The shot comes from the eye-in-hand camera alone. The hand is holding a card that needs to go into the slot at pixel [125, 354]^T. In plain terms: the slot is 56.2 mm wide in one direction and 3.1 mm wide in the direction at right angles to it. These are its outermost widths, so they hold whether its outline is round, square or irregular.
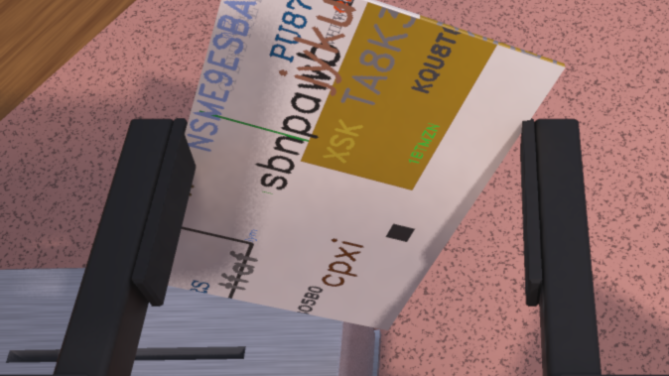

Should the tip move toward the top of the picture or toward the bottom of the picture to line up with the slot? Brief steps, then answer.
Tip at (272, 305), slot at (125, 354)
Gap along the axis ≈ 15.2 mm
Pushed straight in, it lands at (287, 330)
Its miss has a component of 22.2 px toward the top of the picture
Scale that way ≈ 4.17 px/mm
Offset = 22.2 / 4.17 = 5.3 mm
=> Down
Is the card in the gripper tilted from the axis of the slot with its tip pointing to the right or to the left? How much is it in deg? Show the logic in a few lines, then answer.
Tip at (272, 305)
50 mm back along its center line: (340, 162)
If it were straight, that would be at (201, 190)
The difference has a component of 123.4 px to the right
At about 5.65 px/mm, that's 123.4 / 5.65 = 21.8 mm
Its back end leans asin(21.8 / 50) = 26° that way, so its tip points to the left
=> Left, 26 degrees
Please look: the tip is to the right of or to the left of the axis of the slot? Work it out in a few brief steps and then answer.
Tip at (272, 305), slot at (125, 354)
Gap along the axis ≈ 15.2 mm
Pushed straight in, it lands at (287, 330)
Its miss has a component of 157.7 px to the right
Scale that way ≈ 4.21 px/mm
Offset = 157.7 / 4.21 = 37.5 mm
=> Right
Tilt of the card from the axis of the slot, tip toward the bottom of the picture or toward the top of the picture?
Down
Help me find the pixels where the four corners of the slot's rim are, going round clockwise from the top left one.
(9, 350), (246, 346), (244, 359), (5, 362)
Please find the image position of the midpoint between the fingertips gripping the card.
(357, 132)
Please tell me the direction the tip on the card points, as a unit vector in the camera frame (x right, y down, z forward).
[-0.41, 0.65, 0.65]
